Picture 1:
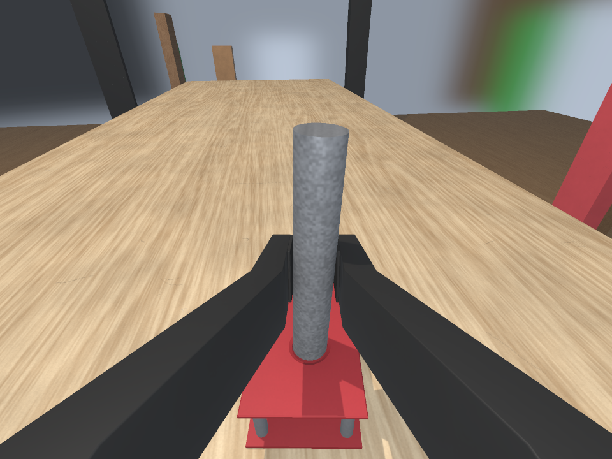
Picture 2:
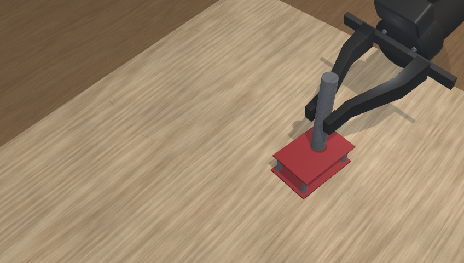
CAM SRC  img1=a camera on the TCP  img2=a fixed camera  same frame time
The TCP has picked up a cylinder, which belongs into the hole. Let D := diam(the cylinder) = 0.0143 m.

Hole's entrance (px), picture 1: (309, 345)
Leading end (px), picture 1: (309, 344)
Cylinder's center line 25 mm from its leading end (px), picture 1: (311, 302)
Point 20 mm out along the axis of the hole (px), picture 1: (309, 312)
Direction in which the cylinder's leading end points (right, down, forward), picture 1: [-0.04, 0.84, 0.54]
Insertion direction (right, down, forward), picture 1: [0.00, 0.84, 0.54]
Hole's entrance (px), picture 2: (317, 145)
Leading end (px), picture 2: (317, 145)
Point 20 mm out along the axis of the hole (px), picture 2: (320, 132)
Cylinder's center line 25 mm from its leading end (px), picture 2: (321, 127)
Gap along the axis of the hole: 0.4 mm
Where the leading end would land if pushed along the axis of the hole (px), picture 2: (317, 145)
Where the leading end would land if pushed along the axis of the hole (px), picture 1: (309, 345)

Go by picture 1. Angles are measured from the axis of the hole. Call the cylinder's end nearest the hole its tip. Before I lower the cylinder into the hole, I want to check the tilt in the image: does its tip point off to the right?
No

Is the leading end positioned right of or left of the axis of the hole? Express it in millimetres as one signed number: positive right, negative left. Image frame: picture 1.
0.0

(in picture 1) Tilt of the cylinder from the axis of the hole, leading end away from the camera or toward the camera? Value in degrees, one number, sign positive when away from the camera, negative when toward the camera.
0

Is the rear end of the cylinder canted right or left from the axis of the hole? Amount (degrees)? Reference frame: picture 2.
2° left

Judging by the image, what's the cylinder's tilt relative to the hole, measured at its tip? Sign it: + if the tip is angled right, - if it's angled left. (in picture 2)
2°
